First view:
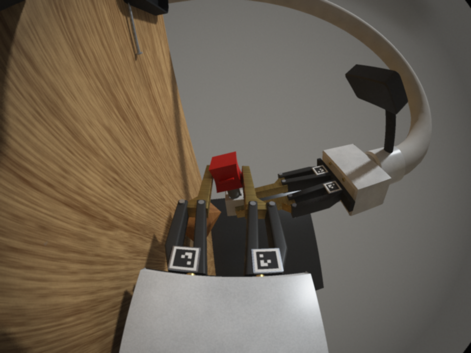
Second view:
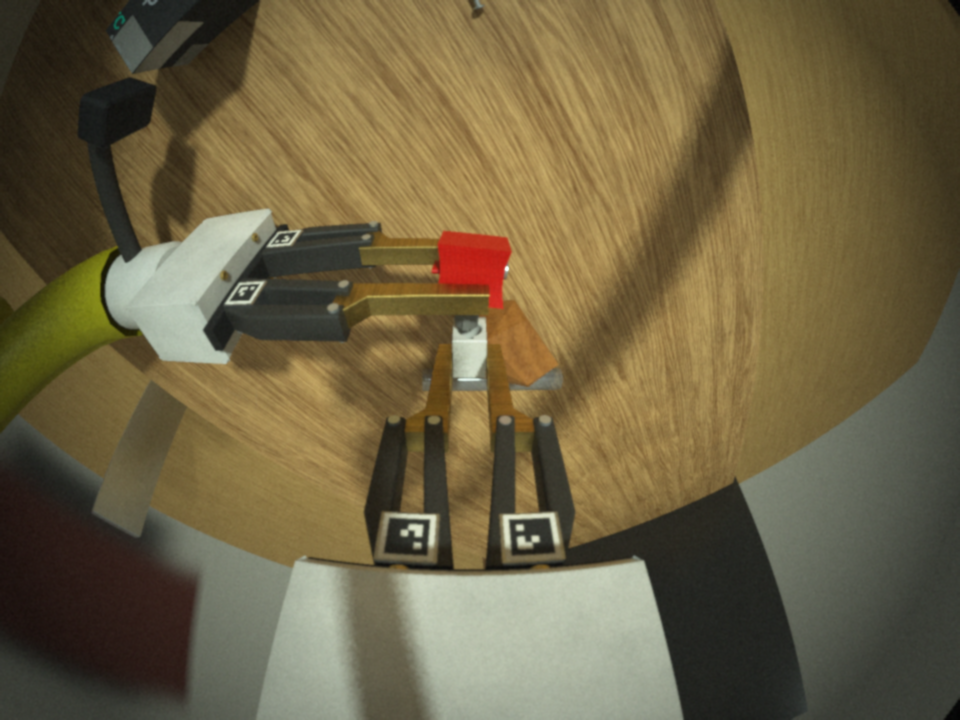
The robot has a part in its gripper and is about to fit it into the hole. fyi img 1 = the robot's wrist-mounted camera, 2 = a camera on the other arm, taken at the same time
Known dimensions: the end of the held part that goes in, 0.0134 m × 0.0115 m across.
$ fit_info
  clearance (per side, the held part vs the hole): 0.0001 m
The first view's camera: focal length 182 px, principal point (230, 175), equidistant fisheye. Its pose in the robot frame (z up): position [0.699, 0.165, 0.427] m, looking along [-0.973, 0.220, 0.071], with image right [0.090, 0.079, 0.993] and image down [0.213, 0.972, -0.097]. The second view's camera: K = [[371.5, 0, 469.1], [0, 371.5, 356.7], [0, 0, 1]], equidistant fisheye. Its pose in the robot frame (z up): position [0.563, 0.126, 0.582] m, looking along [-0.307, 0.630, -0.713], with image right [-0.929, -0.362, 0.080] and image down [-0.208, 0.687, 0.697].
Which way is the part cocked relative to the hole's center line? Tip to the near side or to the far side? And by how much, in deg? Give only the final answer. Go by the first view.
6° to the near side
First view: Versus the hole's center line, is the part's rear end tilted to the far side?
yes
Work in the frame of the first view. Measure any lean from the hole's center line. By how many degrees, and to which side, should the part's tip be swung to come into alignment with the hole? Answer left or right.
9 degrees, left
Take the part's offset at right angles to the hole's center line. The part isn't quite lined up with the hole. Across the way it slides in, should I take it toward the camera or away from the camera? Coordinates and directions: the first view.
away
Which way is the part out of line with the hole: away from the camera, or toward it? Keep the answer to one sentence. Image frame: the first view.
It is out of line toward the camera.
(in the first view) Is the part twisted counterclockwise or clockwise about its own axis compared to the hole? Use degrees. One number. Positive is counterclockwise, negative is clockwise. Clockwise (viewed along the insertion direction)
-2
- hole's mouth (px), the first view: (234, 195)
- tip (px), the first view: (233, 194)
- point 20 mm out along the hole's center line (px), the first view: (232, 180)
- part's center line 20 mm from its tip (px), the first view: (229, 179)
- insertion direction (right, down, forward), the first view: [0.09, 0.82, 0.56]
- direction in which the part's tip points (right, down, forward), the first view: [0.26, 0.85, 0.46]
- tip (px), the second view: (465, 324)
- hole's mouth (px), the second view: (469, 328)
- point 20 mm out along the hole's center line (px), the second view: (469, 293)
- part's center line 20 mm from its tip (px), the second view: (470, 286)
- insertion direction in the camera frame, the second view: [0.00, 0.75, 0.66]
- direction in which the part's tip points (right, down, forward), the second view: [-0.10, 0.84, 0.53]
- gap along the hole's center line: 2.2 mm
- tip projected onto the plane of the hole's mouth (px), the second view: (466, 328)
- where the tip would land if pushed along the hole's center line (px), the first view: (234, 196)
